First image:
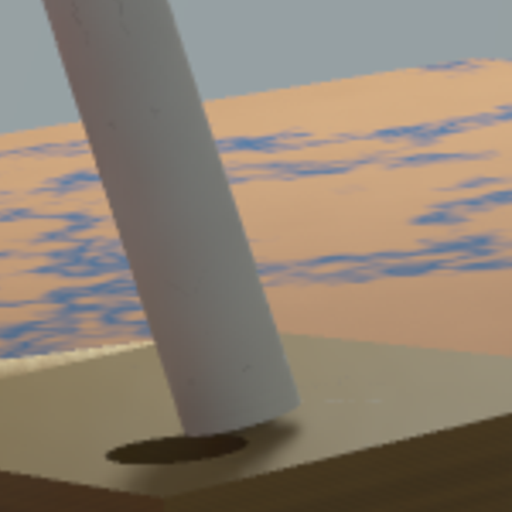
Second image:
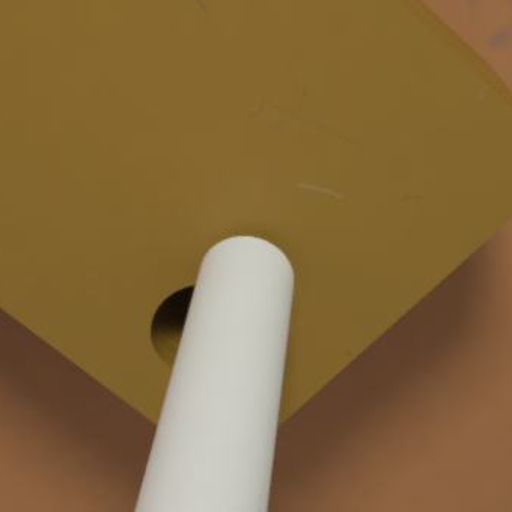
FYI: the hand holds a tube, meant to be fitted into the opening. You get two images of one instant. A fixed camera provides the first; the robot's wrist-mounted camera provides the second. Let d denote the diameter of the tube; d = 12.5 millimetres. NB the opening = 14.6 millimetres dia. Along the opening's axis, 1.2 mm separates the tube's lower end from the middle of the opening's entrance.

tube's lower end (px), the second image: (246, 278)
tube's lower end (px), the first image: (242, 417)
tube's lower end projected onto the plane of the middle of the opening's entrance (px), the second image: (245, 273)
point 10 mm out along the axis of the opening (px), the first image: (162, 353)
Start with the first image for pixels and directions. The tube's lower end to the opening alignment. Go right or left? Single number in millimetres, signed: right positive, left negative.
-7.1
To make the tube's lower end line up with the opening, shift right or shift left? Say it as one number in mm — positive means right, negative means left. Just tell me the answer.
-7.1
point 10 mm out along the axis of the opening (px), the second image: (207, 373)
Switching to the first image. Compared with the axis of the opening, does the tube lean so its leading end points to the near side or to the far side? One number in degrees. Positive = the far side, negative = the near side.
-1
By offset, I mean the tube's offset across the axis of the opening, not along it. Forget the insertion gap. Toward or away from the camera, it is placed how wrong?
Too far away from the camera
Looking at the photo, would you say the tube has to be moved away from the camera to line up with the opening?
No
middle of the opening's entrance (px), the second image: (204, 331)
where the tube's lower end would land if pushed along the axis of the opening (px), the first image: (244, 428)
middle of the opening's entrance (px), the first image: (176, 449)
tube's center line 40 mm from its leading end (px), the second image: (208, 477)
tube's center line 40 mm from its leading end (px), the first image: (122, 53)
